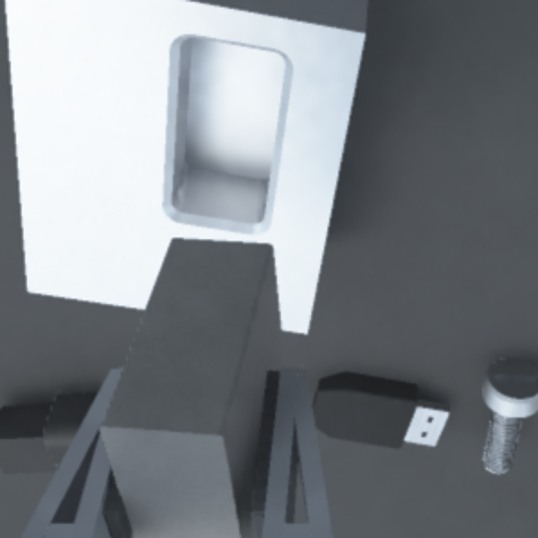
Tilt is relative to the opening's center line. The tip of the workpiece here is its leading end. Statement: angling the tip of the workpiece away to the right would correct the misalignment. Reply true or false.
false
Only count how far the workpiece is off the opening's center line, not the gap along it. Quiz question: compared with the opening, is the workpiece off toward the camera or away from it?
Away from it
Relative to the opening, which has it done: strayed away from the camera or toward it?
away
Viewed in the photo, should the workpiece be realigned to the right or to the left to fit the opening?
Left
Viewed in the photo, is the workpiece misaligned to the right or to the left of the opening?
Right
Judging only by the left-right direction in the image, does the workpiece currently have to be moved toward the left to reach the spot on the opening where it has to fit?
Yes
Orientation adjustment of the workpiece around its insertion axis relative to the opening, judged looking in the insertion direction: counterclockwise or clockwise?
clockwise
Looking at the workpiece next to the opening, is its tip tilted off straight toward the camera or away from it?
Its tip is tilted off toward the camera.
